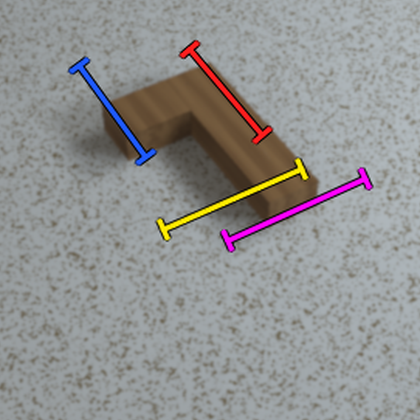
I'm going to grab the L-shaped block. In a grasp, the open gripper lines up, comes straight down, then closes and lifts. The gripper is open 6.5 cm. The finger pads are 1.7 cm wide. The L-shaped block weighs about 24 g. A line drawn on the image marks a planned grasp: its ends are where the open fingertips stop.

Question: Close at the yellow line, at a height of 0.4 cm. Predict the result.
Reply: It's held firmly, and lifts cleanly.
